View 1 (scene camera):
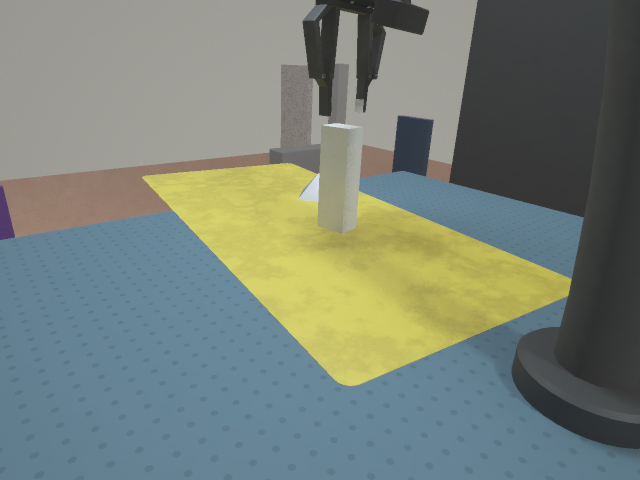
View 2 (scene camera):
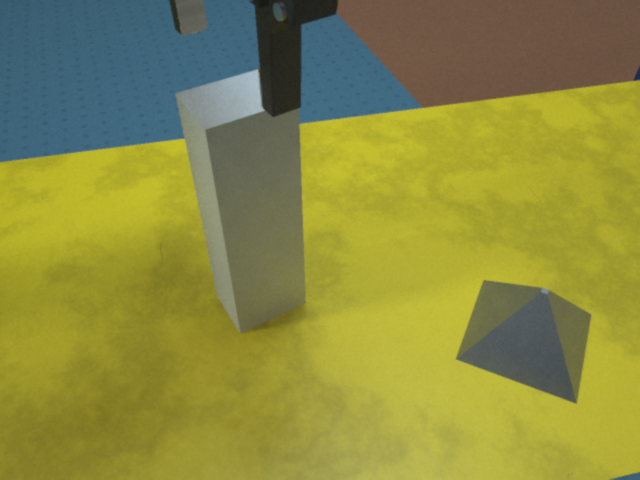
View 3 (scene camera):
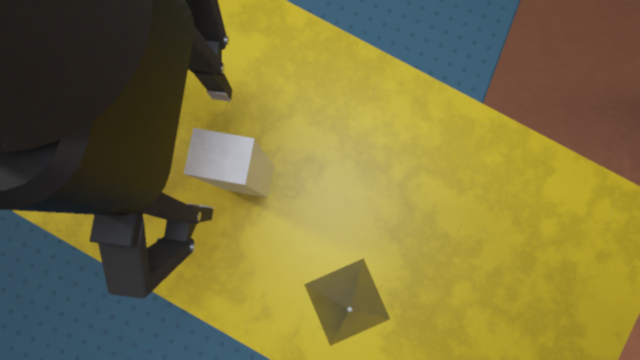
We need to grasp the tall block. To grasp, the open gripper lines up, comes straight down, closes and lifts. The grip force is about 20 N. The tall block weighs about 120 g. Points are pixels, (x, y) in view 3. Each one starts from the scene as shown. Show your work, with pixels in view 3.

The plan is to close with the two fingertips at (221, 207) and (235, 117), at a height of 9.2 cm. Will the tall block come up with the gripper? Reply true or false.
Way in: clear.
The fingers overlap it by 3.1 cm from their tips.
Width at the pads: 2.9 cm
Once gripped, the pads press on it head-on.
Weight: about 120 g
Center of mass: (237, 169), 0.1 cm horizontally from the middle of where it's gripped
The pads can hold that.
Answer: true

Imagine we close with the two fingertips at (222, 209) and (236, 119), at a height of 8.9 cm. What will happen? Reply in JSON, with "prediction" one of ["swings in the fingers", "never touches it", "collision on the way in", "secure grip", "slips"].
Way in: clear.
The fingers overlap it by 3.3 cm from their tips.
Width at the pads: 2.9 cm
Once gripped, the pads press on it head-on.
Weight: about 120 g
Center of mass: (237, 169), 0.1 cm horizontally from the middle of where it's gripped
The pads can hold that.
Answer: {"prediction": "secure grip"}

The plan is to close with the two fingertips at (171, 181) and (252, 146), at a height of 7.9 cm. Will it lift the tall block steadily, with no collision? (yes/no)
Way in: a finger hits the tall block at (243, 136).
Answer: no
